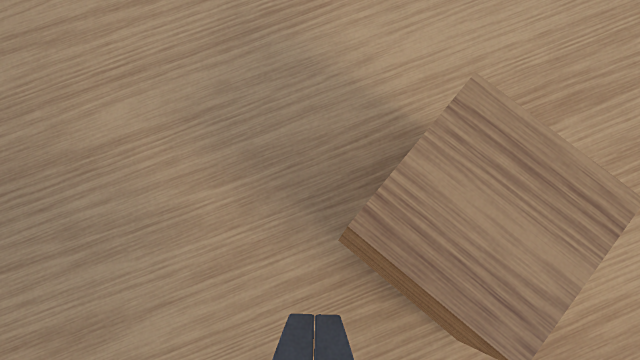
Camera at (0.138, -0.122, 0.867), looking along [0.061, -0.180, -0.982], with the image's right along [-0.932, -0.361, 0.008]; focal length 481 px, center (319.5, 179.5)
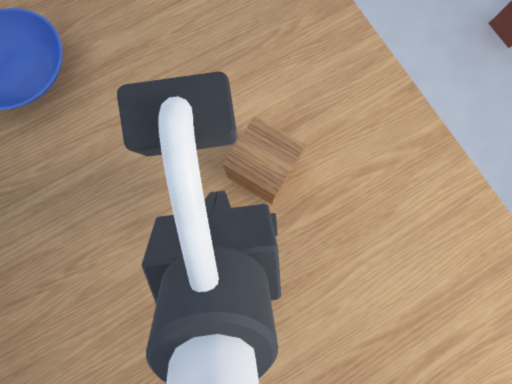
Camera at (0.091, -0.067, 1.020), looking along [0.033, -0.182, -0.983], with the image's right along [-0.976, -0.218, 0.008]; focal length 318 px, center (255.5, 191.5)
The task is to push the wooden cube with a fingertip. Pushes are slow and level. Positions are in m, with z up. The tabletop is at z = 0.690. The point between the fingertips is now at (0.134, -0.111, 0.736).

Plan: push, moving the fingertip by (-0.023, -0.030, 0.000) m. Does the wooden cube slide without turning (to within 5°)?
Yes
